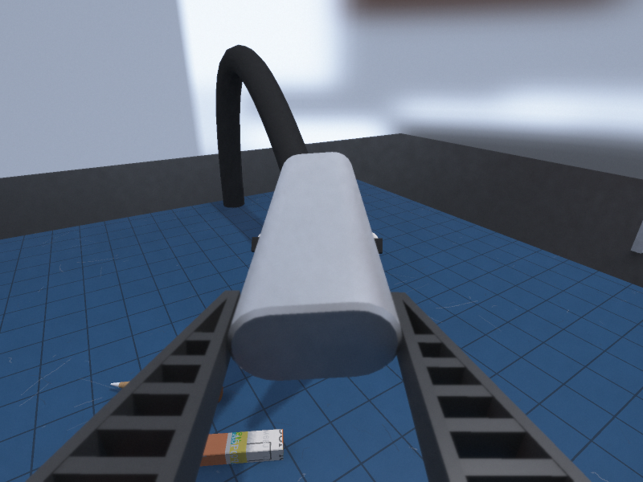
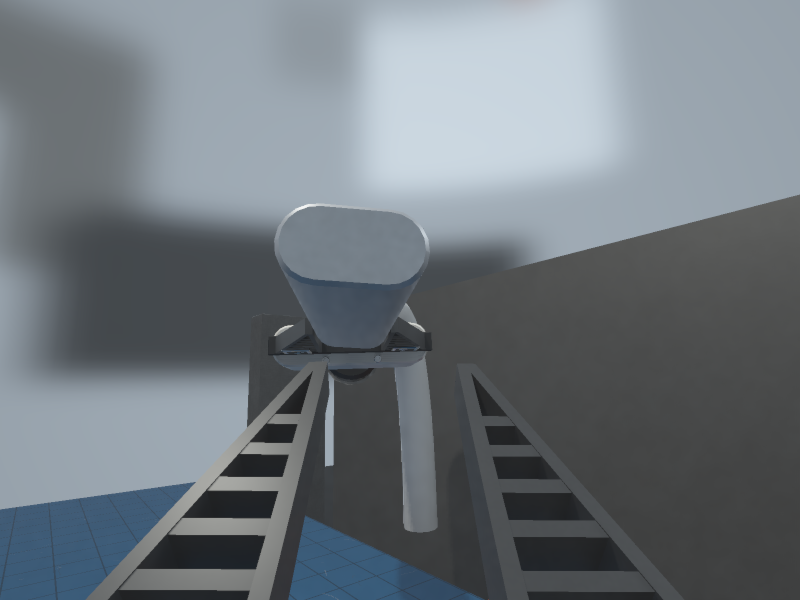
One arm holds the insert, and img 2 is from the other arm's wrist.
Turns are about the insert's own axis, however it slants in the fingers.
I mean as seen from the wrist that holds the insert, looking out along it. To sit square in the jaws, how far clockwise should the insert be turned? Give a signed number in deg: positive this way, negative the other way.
5
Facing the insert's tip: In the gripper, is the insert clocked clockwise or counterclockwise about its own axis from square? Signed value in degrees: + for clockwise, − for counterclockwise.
5
